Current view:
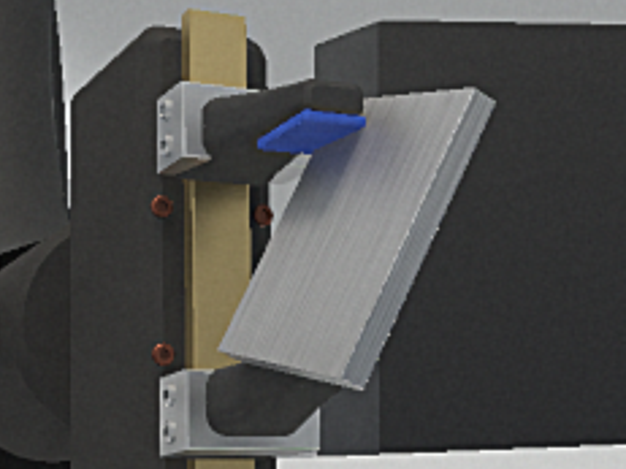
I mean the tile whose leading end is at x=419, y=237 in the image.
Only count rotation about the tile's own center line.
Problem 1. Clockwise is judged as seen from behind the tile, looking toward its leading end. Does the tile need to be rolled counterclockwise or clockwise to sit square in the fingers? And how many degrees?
23° clockwise
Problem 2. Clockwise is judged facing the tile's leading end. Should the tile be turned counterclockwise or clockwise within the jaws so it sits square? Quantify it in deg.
23° counterclockwise
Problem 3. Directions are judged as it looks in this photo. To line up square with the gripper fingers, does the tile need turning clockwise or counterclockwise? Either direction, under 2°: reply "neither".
counterclockwise
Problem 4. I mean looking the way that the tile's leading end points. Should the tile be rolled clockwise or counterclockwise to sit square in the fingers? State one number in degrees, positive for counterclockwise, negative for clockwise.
-23
